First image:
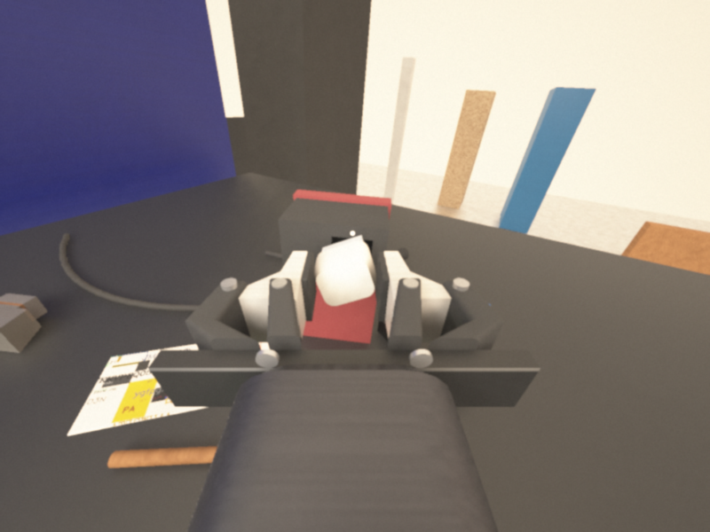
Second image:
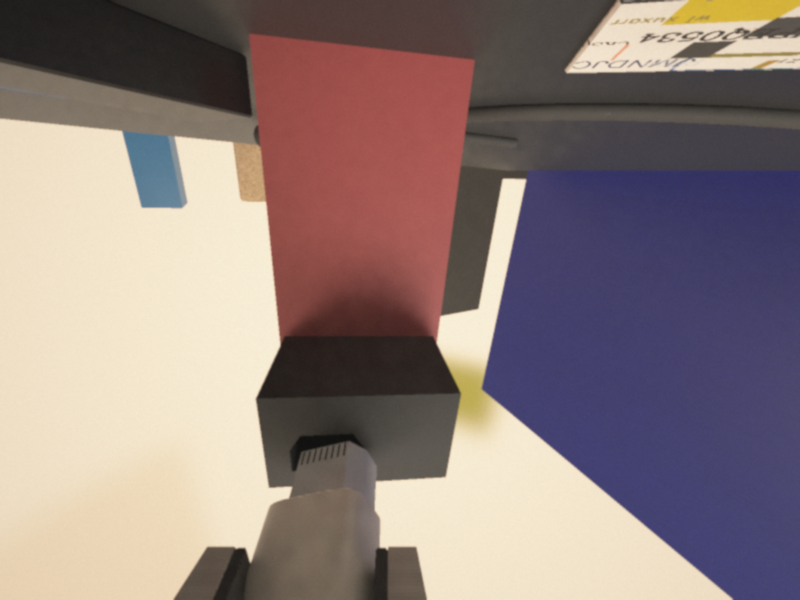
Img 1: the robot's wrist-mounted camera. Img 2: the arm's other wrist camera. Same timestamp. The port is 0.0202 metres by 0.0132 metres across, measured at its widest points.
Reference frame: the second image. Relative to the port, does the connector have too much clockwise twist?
No.

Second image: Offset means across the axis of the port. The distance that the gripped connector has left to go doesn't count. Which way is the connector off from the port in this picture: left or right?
right

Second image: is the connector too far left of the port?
no

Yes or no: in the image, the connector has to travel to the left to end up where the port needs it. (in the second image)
Yes

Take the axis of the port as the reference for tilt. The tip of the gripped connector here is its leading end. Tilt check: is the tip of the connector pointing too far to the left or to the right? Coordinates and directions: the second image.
right

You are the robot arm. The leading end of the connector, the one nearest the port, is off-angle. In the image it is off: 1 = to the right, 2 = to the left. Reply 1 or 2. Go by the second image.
1

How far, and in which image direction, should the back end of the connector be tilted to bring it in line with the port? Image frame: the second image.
5° to the right

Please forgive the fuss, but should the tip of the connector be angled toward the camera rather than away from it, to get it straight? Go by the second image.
No

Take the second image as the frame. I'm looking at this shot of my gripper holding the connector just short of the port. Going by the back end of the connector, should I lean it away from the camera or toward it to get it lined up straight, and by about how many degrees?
Toward the camera, 8°

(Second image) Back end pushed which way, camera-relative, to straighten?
Toward the camera.
